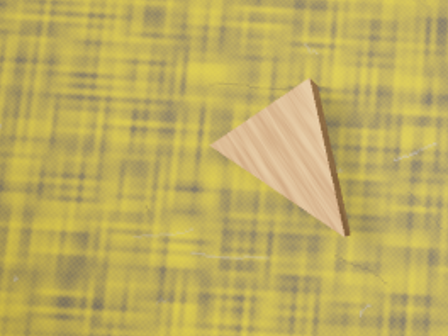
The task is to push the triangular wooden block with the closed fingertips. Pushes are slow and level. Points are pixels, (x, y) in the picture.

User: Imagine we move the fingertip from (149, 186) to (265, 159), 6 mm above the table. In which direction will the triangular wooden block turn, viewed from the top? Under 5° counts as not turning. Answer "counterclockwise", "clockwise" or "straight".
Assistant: clockwise
